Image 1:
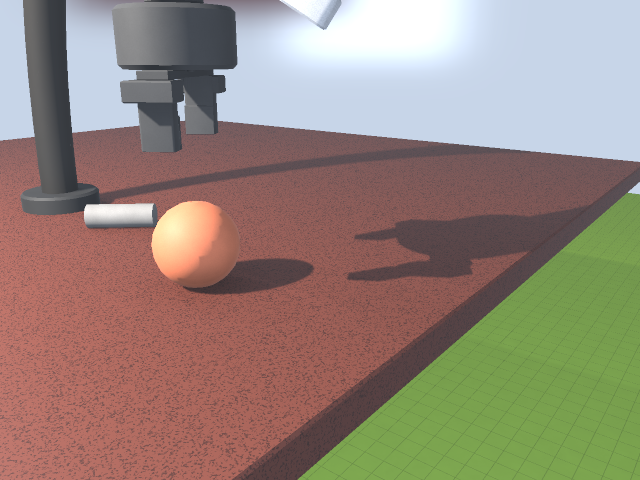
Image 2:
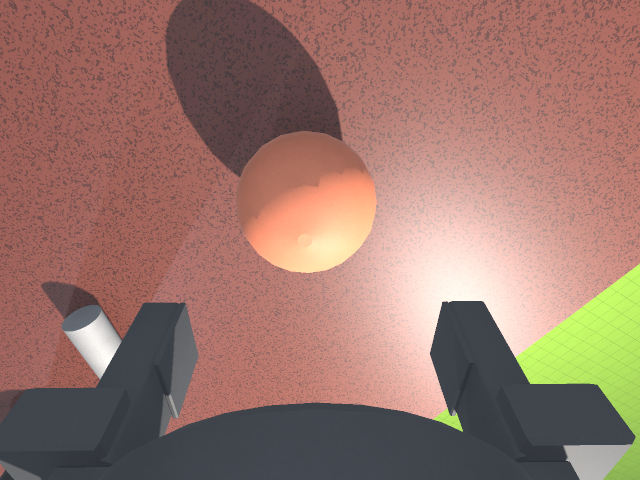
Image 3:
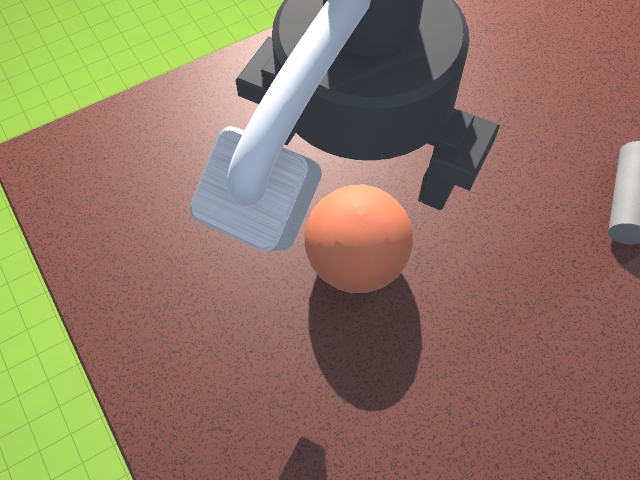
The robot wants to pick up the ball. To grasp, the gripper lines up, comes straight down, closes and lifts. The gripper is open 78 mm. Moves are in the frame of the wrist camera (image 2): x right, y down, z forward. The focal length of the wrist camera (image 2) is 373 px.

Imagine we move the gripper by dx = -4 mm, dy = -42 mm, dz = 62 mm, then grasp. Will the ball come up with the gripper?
Yes.

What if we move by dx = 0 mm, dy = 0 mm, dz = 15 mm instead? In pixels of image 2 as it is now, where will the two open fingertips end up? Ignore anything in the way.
(207, 319) and (422, 318)

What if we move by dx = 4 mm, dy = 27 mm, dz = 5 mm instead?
(210, 407) and (442, 405)

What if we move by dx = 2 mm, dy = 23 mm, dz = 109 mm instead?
(257, 324) and (384, 323)

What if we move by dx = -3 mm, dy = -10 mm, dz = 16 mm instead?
(198, 292) and (412, 291)

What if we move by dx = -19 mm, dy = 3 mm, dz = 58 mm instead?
(194, 306) and (358, 305)

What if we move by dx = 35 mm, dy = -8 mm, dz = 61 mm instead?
(307, 283) and (467, 282)

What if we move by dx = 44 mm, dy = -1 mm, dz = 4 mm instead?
(330, 323) and (563, 322)
